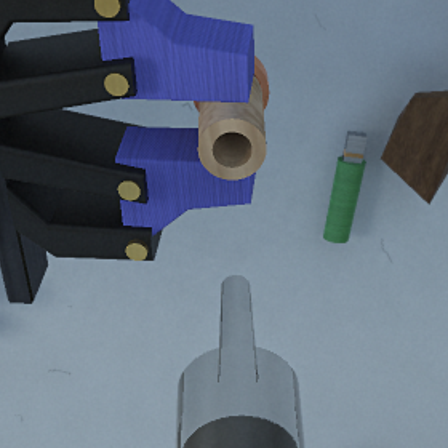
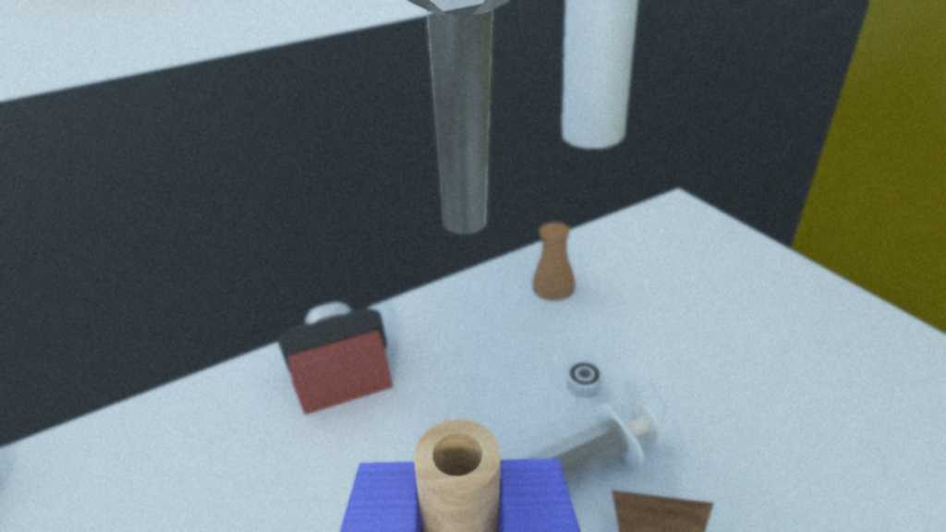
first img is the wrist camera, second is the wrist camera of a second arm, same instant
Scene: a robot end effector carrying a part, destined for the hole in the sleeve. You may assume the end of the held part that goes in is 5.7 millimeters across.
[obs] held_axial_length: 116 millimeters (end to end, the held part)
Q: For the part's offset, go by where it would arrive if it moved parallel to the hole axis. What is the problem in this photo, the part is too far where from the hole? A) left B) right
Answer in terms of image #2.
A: B

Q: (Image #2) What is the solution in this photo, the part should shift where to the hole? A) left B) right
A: A

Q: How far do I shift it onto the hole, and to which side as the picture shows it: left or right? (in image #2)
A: 2 mm to the left
